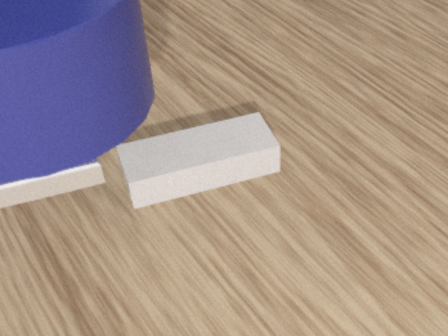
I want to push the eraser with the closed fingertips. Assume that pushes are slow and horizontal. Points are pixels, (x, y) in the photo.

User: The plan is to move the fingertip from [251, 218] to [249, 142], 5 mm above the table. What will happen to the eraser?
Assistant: It slides, and turns counterclockwise by about 35° (seen from above).
